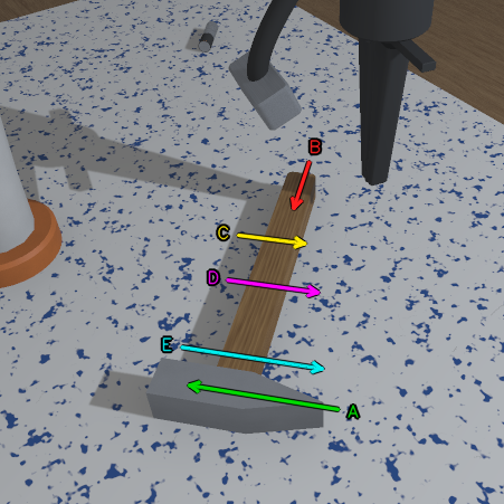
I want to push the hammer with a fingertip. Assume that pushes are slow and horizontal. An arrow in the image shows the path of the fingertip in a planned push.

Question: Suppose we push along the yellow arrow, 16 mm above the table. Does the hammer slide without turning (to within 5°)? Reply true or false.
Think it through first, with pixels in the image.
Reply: The push goes from [238, 235] to [304, 243].
In the image, it goes mostly right.
The center of mass is at [229, 380].
The push's line passes above the center of mass.
Pushing right, above the center of mass, turns it clockwise.
Answer: false
